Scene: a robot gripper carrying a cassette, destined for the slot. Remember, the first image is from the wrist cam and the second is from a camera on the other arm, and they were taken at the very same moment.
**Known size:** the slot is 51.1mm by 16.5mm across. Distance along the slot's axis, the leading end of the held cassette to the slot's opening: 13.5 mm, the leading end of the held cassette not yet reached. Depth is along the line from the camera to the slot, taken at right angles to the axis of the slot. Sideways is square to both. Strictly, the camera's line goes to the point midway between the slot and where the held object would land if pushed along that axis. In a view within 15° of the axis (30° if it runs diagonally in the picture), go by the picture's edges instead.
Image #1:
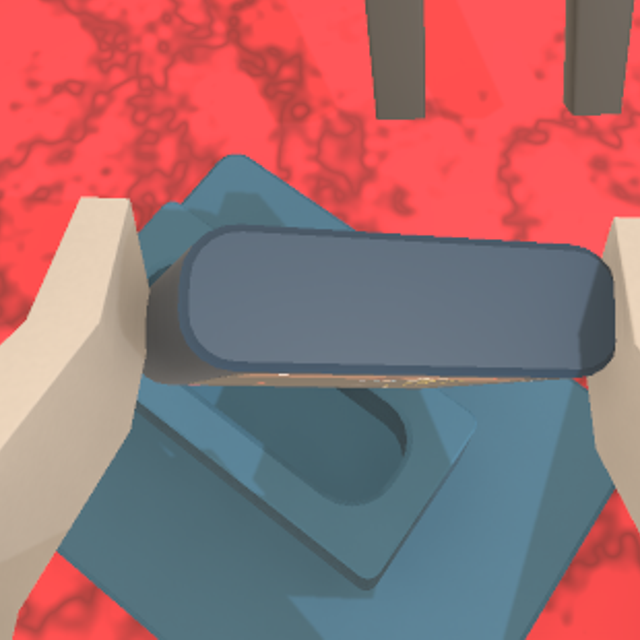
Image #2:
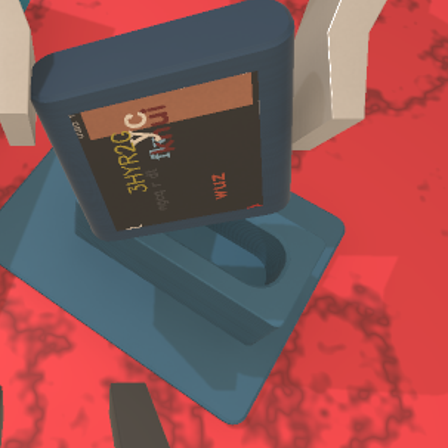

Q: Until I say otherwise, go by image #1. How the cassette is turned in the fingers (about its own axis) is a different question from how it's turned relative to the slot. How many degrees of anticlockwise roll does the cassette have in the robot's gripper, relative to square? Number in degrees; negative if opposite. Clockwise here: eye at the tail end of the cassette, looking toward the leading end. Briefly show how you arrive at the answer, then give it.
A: Across its leading end, its midline runs from (297, 380) to (299, 293)
Square in the fingers, that would run from (295, 380) to (300, 293)
So it's rolled about 2° anticlockwise
So: +2

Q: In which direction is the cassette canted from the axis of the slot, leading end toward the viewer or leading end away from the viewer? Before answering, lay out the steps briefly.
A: Leading end at (298, 336)
50 mm back along its center line: (413, 303)
If it were straight, that would be at (277, 203)
The difference has a component of 118.8 px toward the viewer
At about 8.91 px/mm, that's 118.8 / 8.91 = 13.3 mm
Its tail end leans asin(13.3 / 50) = 15° that way, so its leading end points away from the viewer
So: away

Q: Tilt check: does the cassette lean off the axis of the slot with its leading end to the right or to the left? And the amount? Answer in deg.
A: left, 13 deg

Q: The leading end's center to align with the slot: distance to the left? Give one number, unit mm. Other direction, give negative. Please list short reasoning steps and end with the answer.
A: Leading end at (298, 336), slot at (262, 374)
Gap along the axis ≈ 13.5 mm
Pushed straight in, it lands at (302, 360)
Its miss has a component of 41.6 px to the right
Scale that way ≈ 6.32 px/mm
Offset = 41.6 / 6.32 = 6.6 mm
So: +6.6

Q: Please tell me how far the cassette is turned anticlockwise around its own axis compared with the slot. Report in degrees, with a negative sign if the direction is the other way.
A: +38

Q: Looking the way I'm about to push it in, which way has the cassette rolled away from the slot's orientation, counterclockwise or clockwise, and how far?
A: Counterclockwise, 38°.

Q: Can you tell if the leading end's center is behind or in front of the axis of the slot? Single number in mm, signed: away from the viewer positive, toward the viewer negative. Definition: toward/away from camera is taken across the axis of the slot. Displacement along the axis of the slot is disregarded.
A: +0.6
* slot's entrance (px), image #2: (197, 219)
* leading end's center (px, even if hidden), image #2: (185, 206)
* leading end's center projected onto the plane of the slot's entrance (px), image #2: (175, 227)

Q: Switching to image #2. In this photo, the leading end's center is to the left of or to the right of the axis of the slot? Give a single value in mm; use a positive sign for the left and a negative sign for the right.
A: +4.3

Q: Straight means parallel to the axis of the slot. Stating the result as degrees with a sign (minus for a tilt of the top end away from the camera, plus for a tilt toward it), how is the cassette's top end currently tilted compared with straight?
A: -2°

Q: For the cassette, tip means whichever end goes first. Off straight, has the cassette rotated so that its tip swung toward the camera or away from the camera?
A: Toward the camera
